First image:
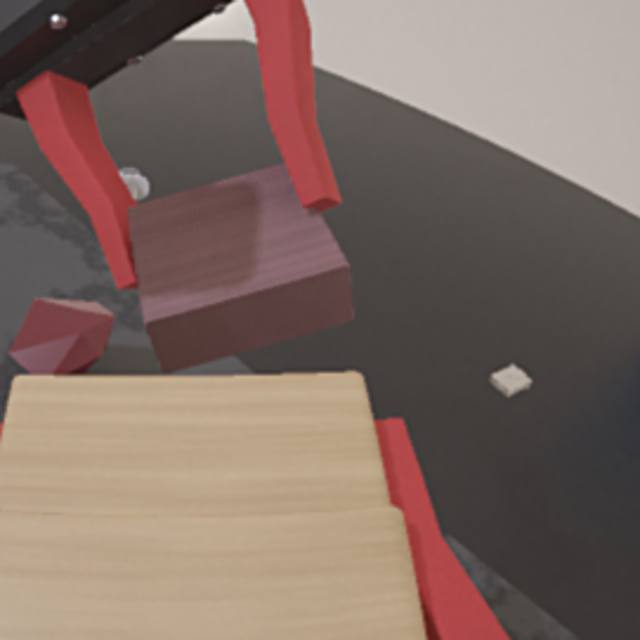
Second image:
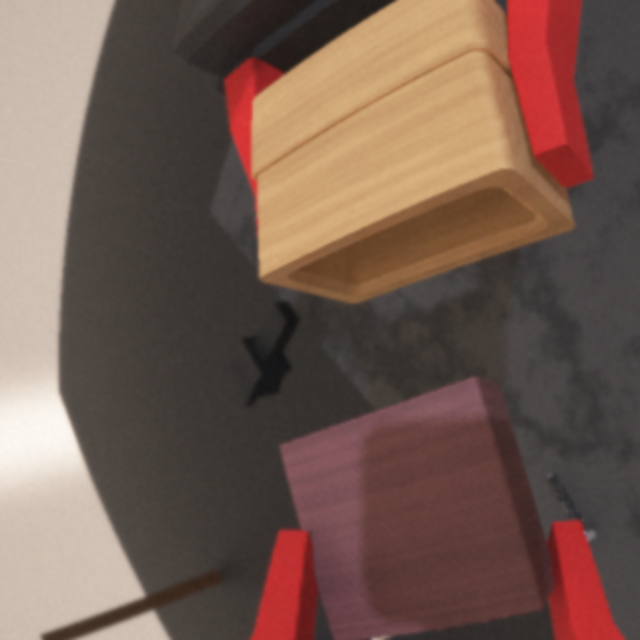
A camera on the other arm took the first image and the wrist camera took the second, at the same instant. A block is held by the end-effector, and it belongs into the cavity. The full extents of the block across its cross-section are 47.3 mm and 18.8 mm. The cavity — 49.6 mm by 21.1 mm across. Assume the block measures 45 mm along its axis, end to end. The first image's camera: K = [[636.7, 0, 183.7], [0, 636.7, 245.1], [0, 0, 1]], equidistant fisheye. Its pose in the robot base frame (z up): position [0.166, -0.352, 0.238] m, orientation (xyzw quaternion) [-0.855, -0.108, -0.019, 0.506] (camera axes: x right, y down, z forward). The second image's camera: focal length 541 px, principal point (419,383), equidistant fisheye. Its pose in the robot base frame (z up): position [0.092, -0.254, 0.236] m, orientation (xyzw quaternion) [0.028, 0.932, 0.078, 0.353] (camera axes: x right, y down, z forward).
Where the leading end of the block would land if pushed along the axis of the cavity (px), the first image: (265,441)
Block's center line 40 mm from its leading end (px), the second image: (438,592)
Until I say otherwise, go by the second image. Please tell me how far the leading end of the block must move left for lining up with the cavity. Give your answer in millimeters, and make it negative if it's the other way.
-9.3
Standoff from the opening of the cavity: 31.7 mm
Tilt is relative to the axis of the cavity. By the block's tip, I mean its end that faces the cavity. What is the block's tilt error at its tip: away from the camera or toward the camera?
The tip is off by 2° away from the camera.
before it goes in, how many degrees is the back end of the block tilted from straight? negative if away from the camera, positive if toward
+2°
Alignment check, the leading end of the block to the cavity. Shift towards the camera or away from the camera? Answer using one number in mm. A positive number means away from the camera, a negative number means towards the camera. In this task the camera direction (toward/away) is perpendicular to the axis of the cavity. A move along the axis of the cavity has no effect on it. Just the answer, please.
-12.9
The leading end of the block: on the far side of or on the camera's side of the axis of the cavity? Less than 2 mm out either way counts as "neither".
Far side
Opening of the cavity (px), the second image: (412,250)
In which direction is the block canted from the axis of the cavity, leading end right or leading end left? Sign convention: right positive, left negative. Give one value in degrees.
-9
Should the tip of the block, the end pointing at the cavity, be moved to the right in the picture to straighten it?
Yes
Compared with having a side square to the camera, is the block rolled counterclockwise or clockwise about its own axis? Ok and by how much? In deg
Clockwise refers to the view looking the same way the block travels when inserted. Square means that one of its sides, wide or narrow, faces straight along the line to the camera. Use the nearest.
Counterclockwise, 24°
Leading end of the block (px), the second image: (387,414)
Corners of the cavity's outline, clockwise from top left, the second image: (292,276), (494,190), (542,227), (356,293)
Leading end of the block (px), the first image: (253,322)
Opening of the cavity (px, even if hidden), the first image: (188,429)
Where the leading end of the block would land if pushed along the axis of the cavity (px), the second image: (372,277)
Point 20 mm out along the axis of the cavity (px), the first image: (187,348)
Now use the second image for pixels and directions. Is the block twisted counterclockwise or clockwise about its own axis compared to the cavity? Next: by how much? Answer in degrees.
Clockwise, 12°
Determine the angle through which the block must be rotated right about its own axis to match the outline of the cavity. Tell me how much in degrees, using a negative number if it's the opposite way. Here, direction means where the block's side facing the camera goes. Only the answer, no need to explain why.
-12
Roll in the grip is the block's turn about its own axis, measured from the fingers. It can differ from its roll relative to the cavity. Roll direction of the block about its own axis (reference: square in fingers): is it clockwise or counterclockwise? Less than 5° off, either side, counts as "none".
Counterclockwise
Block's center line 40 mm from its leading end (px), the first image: (219,221)
